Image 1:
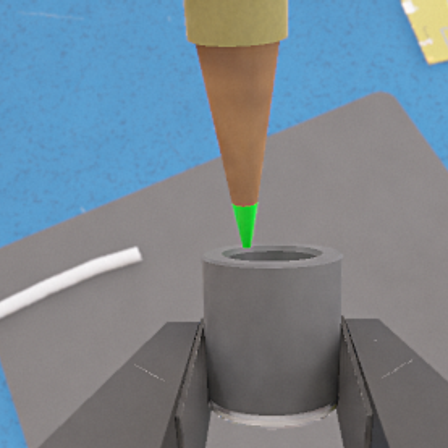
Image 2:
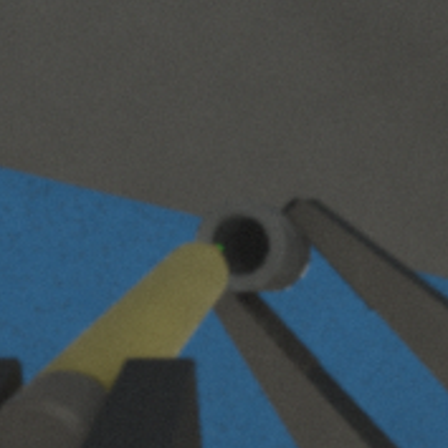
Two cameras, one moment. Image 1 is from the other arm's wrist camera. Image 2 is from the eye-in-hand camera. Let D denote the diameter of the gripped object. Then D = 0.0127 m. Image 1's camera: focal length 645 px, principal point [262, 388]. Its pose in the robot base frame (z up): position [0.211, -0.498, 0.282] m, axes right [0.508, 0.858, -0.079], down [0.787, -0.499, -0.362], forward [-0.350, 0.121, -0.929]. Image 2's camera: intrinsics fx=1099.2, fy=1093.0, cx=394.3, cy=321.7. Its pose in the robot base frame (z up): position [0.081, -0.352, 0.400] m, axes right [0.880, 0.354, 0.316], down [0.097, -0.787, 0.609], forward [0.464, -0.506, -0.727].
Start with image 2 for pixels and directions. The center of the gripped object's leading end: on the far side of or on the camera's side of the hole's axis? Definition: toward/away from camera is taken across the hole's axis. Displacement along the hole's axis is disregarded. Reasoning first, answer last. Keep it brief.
Image 2: leading end at [218, 248], hole at [238, 245]
Image 1: leading end at [246, 246], hole at [272, 252]
Let g be the gap along the axis, d the offset away from image 2's camera, and s the offset downward in image 2
s ≈ 1.3 mm
In image 2 it looks 4.3 mm out along the axis: 0.33 g + 0.95 d - 0.01 s = 4.3
In image 1 it looks 0.9 mm out along the axis: 0.99 g + 0.12 d - 0.1 s = 0.9
Solving: g = 0.5 mm, d = 4.4 mm
Final answer: far side

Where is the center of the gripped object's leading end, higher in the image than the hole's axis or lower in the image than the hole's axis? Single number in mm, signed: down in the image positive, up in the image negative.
1.3

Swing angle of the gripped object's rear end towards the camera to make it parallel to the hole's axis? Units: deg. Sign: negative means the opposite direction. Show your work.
Leading end at [218, 248]
50 mm back along its center line: [174, 297]
If it were straight, that would be at [121, 235]
The difference has a component of 55.5 px towards the camera
At about 5.27 px/mm, that's 55.5 / 5.27 = 10.5 mm
Its rear end leans asin(10.5 / 50) = 12° that way, so its leading end points away from the camera
Final answer: -12

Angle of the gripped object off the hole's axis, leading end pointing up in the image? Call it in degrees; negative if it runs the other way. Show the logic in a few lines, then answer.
Leading end at [218, 248]
50 mm back along its center line: [174, 297]
If it were straight, that would be at [121, 235]
The difference has a component of 54.0 px down in the image
At about 5.57 px/mm, that's 54.0 / 5.57 = 9.7 mm
Its rear end leans asin(9.7 / 50) = 11° that way, so its leading end points up in the image
Final answer: 11

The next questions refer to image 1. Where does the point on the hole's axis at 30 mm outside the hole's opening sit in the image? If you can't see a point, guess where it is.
[270, 24]

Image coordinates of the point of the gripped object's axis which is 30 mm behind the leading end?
[236, 22]

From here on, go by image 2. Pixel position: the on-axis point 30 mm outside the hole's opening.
[188, 237]

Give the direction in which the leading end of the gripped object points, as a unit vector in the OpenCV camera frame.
[0.00, -0.24, 0.97]

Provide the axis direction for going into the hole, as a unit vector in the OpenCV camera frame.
[0.19, -0.02, 0.98]

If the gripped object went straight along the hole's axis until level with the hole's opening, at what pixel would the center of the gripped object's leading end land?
[219, 248]

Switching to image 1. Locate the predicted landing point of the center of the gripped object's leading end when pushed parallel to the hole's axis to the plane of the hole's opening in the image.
[246, 250]
